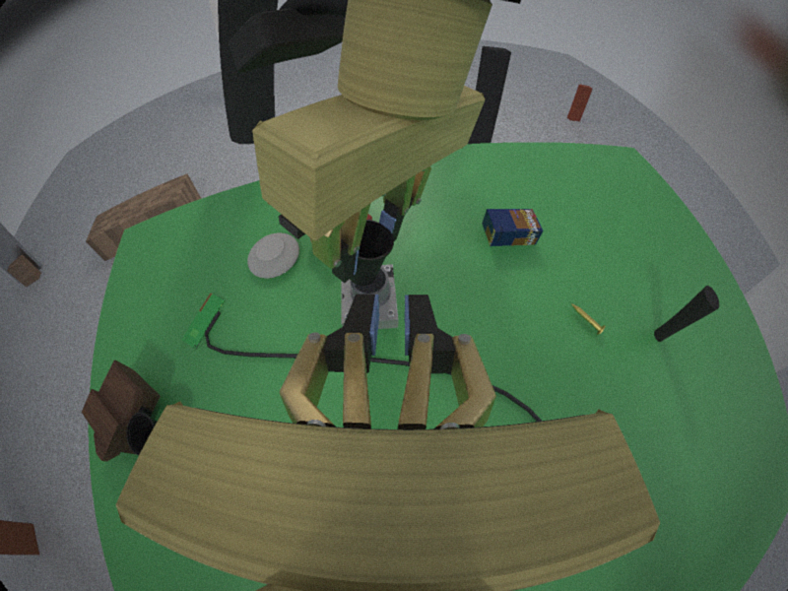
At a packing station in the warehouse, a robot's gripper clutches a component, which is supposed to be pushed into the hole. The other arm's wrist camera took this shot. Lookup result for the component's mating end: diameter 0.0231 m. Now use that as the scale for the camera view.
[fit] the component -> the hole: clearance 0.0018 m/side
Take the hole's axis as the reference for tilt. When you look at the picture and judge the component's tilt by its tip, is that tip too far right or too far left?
The tip is too far left.

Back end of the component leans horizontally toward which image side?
Right

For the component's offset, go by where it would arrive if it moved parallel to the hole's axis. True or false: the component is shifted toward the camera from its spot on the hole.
False

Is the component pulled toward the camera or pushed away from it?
pushed

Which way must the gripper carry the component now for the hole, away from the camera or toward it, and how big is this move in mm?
Toward the camera, 3 mm.

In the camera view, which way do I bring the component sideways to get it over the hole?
To the right

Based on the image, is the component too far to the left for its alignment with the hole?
Yes
